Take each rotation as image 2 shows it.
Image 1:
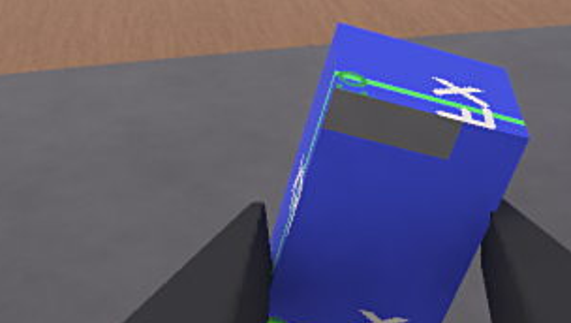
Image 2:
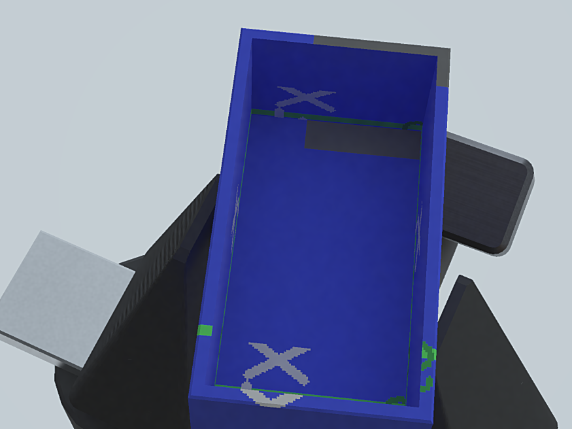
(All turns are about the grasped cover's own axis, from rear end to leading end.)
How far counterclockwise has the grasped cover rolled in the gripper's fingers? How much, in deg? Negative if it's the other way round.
+19
